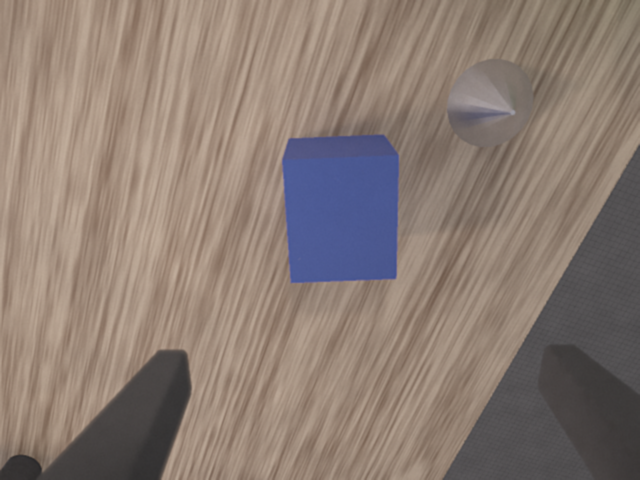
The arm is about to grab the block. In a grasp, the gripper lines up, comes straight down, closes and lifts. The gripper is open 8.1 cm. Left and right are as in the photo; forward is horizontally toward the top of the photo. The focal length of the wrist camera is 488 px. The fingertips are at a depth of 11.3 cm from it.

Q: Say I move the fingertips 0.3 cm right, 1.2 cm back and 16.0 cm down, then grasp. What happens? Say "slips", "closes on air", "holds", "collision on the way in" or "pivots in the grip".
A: holds
